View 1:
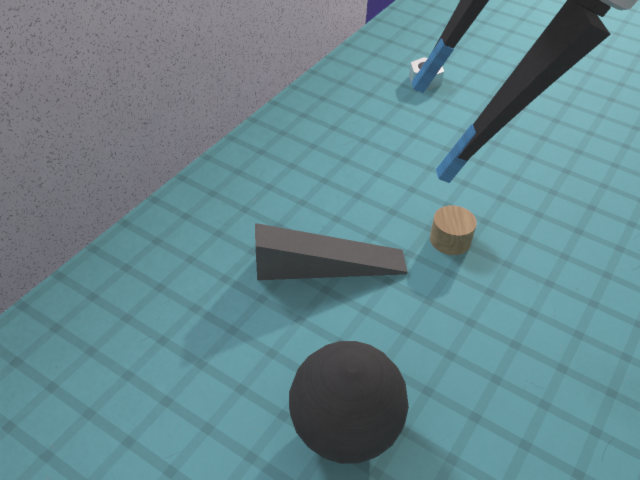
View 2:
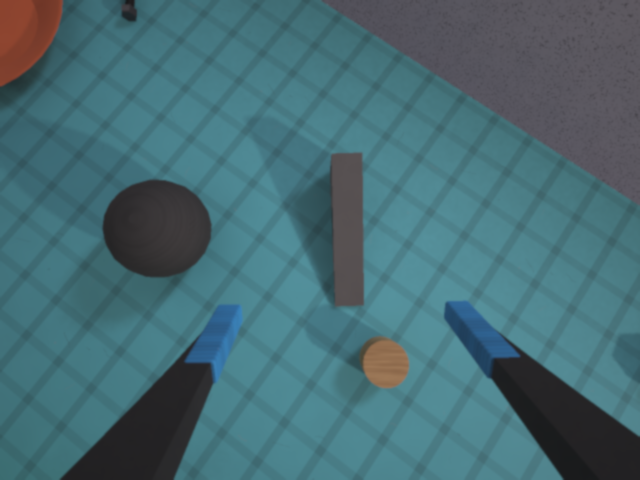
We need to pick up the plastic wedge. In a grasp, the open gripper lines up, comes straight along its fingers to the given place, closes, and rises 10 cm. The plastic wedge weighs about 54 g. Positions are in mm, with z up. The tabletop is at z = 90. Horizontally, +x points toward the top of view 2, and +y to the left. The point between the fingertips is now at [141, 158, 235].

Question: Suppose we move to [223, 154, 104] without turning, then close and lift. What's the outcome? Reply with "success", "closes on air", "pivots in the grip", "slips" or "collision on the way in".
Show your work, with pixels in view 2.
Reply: Open fingertips: [287, 201] and [385, 200]
Their height above the table: 14 mm
Way in: clear.
The fingers overlap it by 15 mm from their tips.
Width at the pads: 24 mm
Once gripped, the pads press on it head-on.
Weight: about 54 g
Center of mass: [346, 213]
The pads can hold that.
Answer: success

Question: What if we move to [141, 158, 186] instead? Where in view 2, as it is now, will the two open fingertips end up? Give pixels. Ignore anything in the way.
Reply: [262, 307] and [410, 304]

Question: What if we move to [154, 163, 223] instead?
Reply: [240, 280] and [422, 277]

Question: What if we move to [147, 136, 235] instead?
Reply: [297, 297] and [497, 294]

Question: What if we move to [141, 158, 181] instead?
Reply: [264, 306] and [408, 304]
